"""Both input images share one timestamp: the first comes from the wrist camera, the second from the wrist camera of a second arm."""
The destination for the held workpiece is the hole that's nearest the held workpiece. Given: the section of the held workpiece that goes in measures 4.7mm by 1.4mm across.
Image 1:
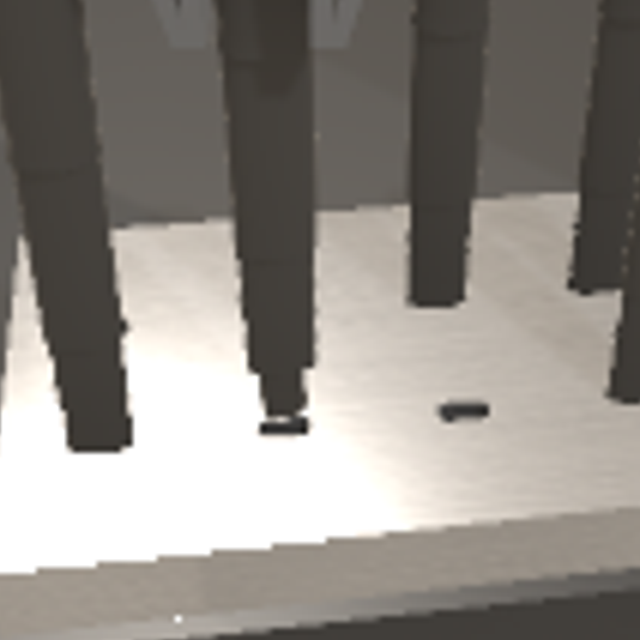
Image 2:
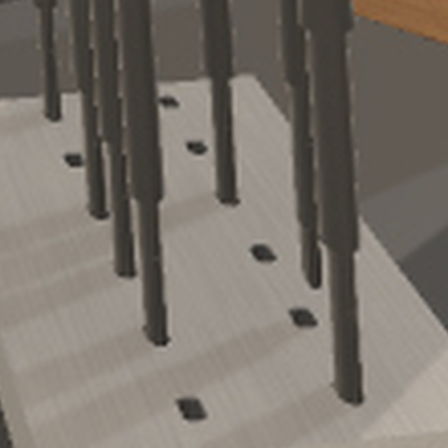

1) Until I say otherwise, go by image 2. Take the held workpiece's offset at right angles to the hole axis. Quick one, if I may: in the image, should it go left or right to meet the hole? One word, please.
left
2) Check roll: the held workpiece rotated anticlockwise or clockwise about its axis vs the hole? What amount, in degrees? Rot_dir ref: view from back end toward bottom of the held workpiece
Hard to tell from this view: somewhere between 21° clockwise and 12° anticlockwise. I'd look again from closer, or from another side.
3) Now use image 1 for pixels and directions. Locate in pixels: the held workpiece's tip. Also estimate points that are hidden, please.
(284, 412)
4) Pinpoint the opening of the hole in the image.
(284, 427)
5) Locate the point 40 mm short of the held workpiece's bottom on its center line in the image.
(269, 106)
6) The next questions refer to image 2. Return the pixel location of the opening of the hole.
(303, 317)
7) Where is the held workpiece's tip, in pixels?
(312, 282)
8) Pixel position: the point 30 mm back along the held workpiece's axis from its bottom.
(297, 22)
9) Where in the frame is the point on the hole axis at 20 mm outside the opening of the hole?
(292, 145)
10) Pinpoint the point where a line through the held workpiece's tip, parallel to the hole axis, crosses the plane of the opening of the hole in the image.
(314, 316)
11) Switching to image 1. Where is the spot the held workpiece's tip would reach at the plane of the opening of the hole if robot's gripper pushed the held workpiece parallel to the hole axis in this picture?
(285, 437)
